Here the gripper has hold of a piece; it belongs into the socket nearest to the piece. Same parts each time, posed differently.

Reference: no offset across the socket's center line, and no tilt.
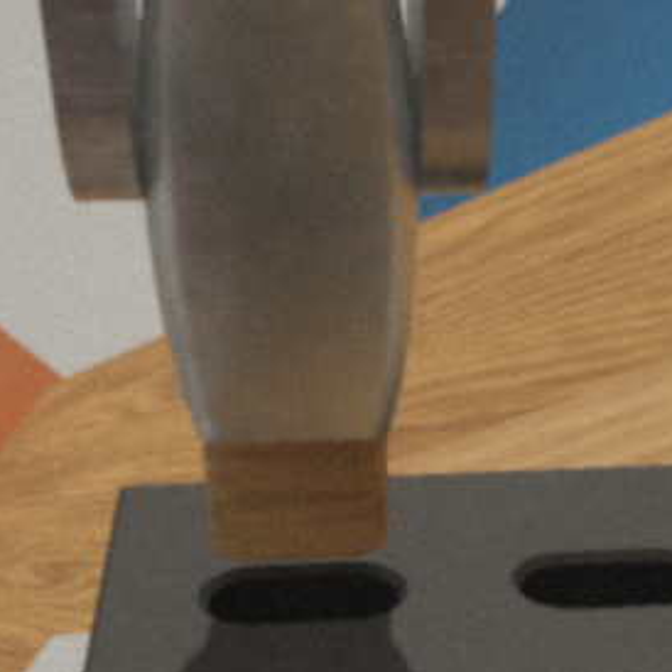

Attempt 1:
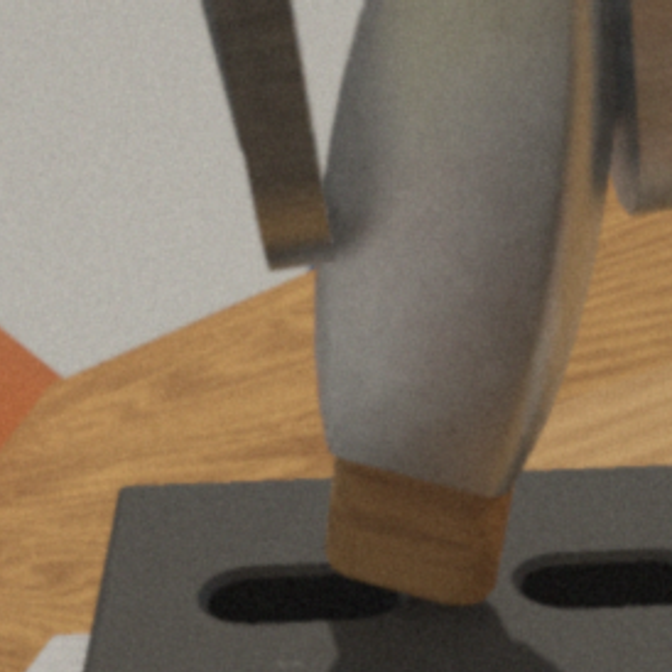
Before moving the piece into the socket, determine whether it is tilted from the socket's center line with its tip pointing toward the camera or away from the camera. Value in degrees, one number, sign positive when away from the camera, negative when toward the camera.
2

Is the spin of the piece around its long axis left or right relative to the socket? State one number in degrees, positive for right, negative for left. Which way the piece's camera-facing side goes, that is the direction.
-22

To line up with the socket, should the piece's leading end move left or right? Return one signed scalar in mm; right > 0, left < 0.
-8.6

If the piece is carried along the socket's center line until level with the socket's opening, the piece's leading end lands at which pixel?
x=409, y=598

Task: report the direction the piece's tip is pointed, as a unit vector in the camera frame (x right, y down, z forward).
[-0.15, 0.84, 0.53]

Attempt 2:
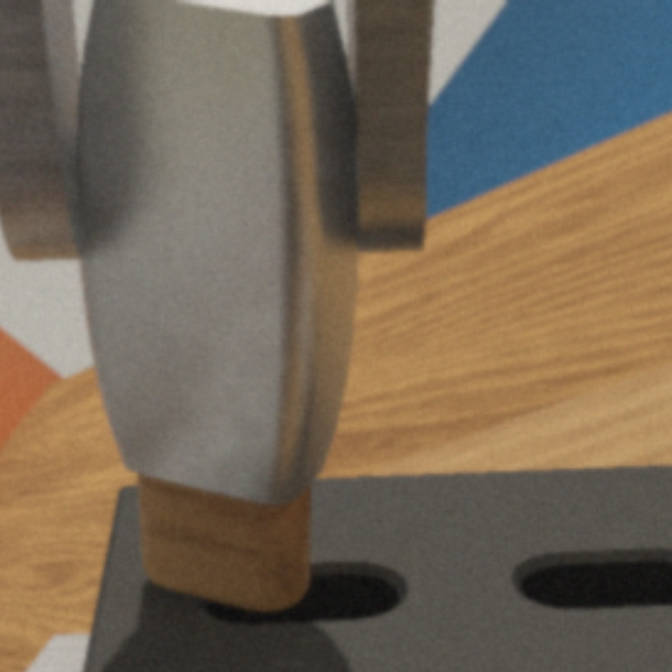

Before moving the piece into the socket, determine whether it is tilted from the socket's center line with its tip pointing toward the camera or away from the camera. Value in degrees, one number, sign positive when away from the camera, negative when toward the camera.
3

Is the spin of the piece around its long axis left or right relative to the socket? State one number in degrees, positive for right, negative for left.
-25

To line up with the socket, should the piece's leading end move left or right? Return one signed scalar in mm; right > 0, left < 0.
6.2

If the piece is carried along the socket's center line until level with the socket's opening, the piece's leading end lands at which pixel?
x=226, y=586

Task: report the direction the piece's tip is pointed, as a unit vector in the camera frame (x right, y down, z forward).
[-0.07, 0.83, 0.55]

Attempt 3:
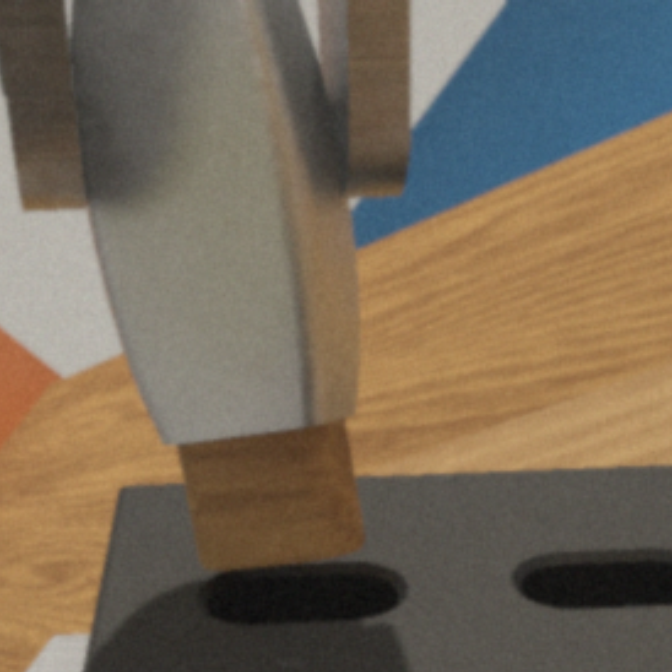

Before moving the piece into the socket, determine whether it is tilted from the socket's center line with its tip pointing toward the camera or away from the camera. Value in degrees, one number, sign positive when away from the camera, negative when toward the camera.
-20

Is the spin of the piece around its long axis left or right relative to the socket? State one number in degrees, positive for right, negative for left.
-23

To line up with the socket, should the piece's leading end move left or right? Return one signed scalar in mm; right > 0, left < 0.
1.5

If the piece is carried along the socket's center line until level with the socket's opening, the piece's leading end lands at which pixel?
x=285, y=587

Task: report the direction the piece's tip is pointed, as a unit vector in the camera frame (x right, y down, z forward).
[0.15, 0.97, 0.21]

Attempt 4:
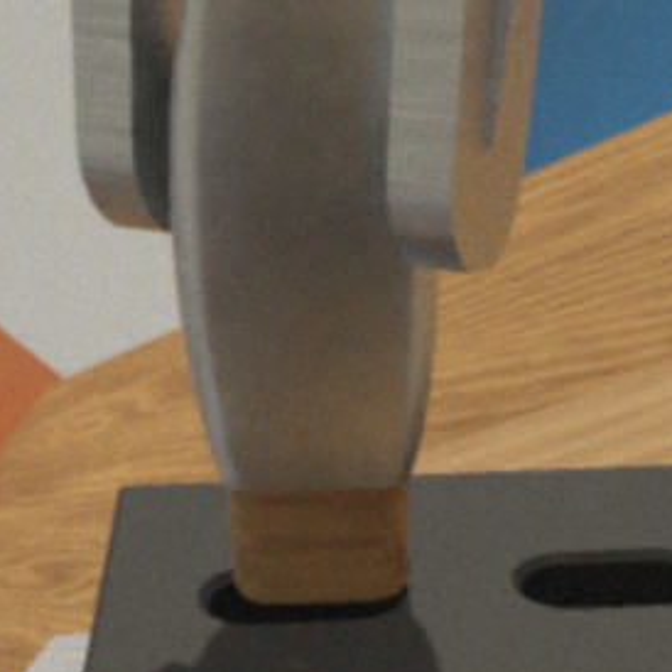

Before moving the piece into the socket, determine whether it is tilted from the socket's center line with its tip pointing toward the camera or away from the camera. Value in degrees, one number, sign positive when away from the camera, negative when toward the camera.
0

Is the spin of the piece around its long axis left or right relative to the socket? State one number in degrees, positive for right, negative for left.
-1

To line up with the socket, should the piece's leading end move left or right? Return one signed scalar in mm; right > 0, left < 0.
-1.6

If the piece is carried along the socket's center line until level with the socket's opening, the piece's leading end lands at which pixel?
x=322, y=586

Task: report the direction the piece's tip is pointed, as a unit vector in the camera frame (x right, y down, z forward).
[-0.01, 0.86, 0.52]
